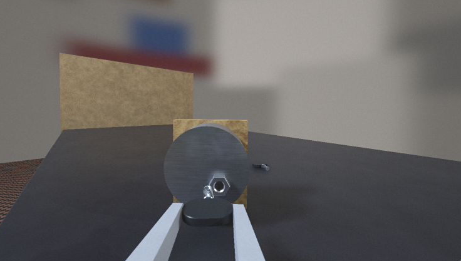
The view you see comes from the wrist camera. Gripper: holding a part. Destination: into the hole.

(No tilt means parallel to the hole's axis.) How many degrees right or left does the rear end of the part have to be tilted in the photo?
5° left.
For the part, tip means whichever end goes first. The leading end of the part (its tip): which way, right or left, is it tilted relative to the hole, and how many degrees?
Left, 5°
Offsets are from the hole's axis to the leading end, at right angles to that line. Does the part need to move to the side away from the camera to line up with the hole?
Yes
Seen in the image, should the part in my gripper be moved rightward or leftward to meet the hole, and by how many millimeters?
Rightward, 9 mm
